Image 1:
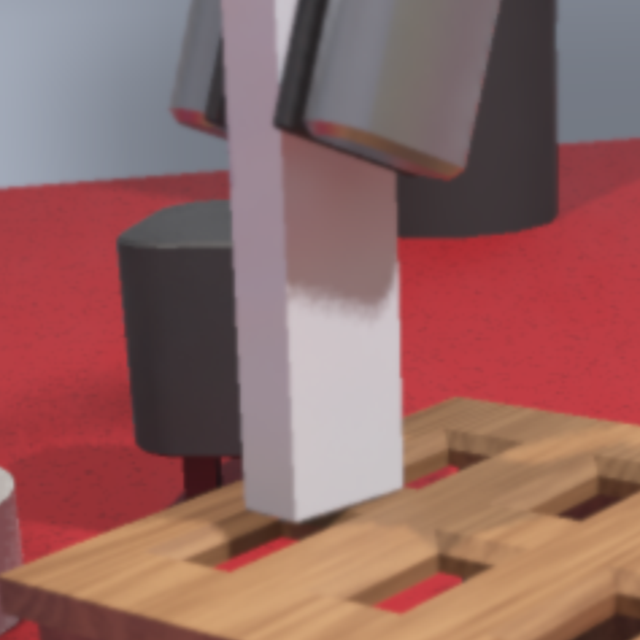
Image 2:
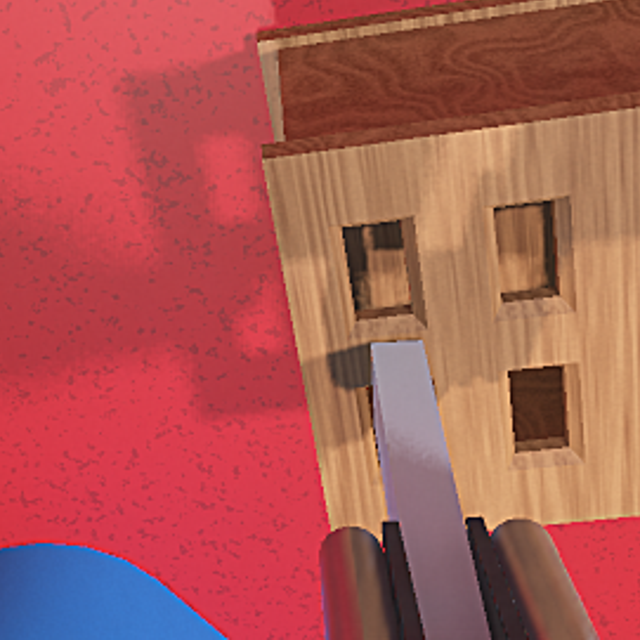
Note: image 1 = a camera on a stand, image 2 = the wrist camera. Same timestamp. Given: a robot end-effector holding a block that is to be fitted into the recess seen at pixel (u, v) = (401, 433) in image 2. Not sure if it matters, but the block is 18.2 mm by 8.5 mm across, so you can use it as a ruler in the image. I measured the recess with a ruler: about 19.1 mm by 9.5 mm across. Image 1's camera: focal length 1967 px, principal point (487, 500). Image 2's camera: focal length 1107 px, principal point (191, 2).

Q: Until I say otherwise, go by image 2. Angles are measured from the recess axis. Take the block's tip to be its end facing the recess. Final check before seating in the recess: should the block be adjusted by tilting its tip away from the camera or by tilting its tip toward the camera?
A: It should be adjusted by tilting its tip 2° toward the camera.
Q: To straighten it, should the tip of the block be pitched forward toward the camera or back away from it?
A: The tip should be pitched forward toward the camera.
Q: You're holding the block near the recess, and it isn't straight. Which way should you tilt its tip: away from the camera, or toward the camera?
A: toward
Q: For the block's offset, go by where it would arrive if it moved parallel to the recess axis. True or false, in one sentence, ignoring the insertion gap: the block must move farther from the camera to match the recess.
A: True, it must move farther from the camera.
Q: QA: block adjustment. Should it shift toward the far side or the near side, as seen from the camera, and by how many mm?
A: Far side, 11.9 mm
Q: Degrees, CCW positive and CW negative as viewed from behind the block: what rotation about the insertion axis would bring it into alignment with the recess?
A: 5°
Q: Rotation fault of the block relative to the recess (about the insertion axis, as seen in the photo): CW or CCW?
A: CW
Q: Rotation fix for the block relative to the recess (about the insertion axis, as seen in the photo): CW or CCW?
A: CCW
